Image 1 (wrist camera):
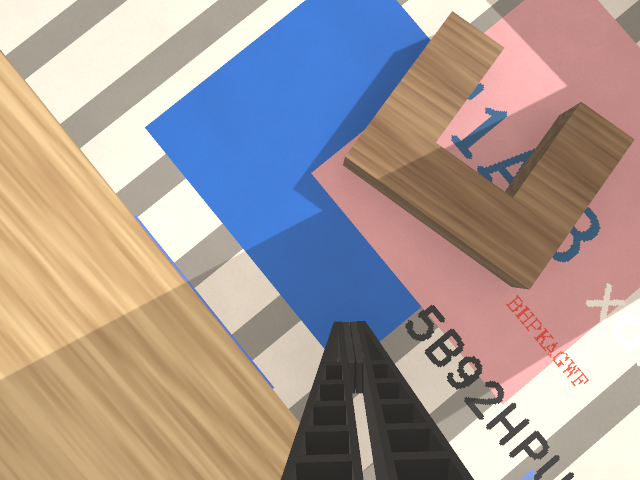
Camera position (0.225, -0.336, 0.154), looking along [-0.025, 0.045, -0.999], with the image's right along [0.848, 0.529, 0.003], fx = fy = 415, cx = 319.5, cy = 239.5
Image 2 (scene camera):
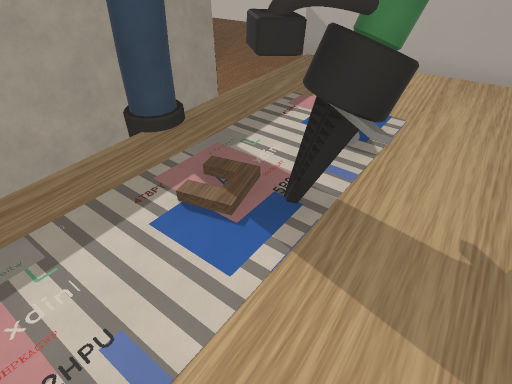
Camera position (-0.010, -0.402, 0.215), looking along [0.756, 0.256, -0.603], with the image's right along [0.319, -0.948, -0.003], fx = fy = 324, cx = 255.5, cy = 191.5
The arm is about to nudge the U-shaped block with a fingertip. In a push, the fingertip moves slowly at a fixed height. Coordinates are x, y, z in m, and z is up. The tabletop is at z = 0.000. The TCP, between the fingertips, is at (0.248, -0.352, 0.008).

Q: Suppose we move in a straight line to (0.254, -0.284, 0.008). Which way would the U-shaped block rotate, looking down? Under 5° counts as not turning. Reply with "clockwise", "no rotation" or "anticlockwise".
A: no rotation
